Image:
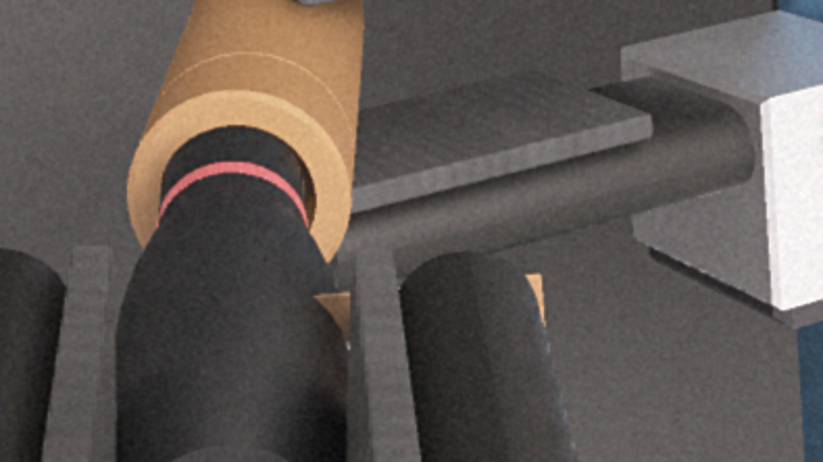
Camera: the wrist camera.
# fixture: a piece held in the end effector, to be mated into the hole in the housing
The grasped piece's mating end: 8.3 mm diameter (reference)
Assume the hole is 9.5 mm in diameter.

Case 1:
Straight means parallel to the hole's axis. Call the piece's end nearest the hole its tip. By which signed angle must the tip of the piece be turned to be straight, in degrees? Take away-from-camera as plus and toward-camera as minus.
+8°

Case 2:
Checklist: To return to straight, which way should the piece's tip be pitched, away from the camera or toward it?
The tip should be pitched 8° away from the camera.

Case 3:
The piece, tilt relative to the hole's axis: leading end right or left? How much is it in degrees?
6° left

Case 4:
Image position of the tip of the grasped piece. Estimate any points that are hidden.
(232, 187)

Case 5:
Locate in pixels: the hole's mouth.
(237, 199)

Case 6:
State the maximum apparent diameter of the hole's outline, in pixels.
157

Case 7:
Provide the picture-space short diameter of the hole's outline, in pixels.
147

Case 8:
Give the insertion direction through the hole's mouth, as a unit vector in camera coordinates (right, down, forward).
[0.09, -0.22, 0.97]

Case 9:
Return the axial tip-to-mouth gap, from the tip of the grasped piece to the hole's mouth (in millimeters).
5.1

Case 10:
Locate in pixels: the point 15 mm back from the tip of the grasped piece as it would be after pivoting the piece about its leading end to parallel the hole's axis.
(209, 284)

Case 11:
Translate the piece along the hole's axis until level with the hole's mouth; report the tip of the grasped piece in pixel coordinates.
(239, 159)
